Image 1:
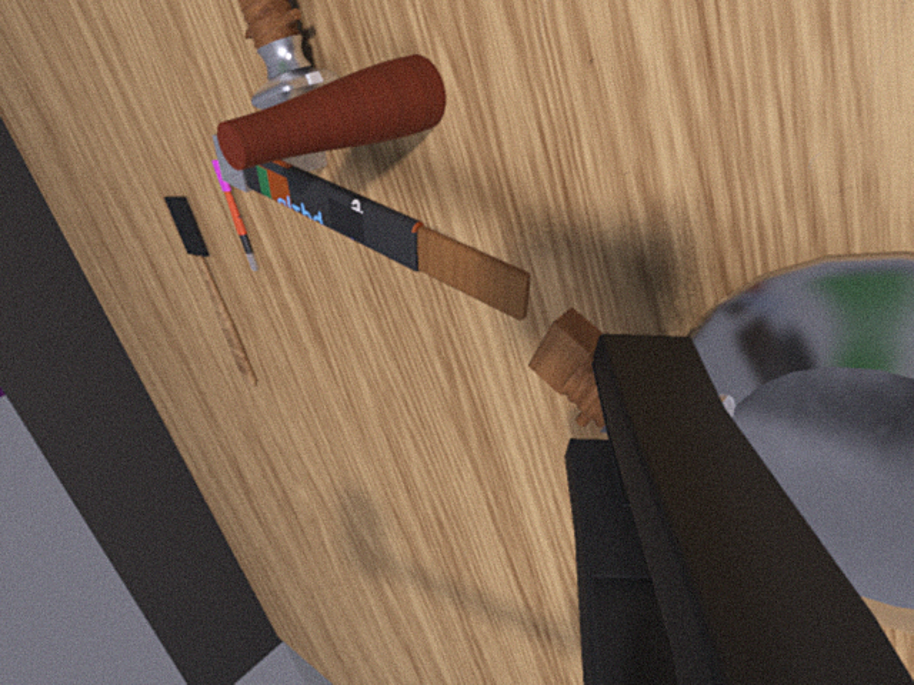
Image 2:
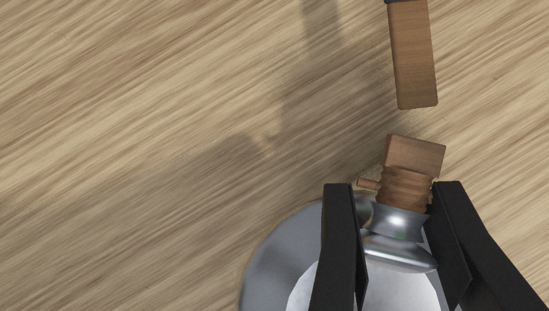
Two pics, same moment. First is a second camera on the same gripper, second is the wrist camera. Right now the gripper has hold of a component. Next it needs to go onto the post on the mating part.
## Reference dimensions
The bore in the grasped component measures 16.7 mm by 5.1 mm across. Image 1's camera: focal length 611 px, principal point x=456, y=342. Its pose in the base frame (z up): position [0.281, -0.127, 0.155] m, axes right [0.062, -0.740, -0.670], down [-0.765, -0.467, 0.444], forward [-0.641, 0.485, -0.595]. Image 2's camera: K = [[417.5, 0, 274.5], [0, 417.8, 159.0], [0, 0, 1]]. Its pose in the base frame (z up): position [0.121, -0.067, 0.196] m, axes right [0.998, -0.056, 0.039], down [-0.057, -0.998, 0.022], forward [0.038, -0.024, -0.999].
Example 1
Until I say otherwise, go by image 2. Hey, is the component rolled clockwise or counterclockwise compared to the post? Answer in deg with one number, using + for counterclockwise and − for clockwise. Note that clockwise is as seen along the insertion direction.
4
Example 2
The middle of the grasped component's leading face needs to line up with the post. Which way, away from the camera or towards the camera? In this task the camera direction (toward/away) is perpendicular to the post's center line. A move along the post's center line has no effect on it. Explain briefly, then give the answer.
Image 2: leading end at x=415, y=139, post at x=418, y=108
Image 1: leading end at x=549, y=337, post at x=526, y=298
Let g be the gap along the axis, d the offset away from image 2's camera, and s the offset to the right in image 2
s ≈ -2.1 mm
In image 2 it looks 11.5 mm out along the axis: 1.0 g + 0.05 d = 11.5
In image 1 it looks 6.7 mm across the axis (down is positive): -0.86 d - 0.51 s = 6.7
Solving: g = 11.8 mm, d = -6.5 mm
Answer: away
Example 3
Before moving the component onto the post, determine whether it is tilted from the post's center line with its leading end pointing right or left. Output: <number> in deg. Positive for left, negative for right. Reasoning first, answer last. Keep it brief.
Leading end at x=415, y=139
30 mm back along its center line: x=397, y=217
If it were straight, that would be at x=424, y=218
The difference has a component of 26.8 px left
At about 2.78 px/mm, that's 26.8 / 2.78 = 9.6 mm
Its tail end leans asin(9.6 / 30) = 19° that way, so its leading end points right
Answer: -19
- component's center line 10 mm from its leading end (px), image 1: x=577, y=362
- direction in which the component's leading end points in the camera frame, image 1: [-0.70, -0.66, 0.28]
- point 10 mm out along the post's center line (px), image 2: x=421, y=133
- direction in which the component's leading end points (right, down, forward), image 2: [0.23, -0.97, -0.03]
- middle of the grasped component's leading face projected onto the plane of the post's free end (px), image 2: x=412, y=108
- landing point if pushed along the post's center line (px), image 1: x=513, y=319
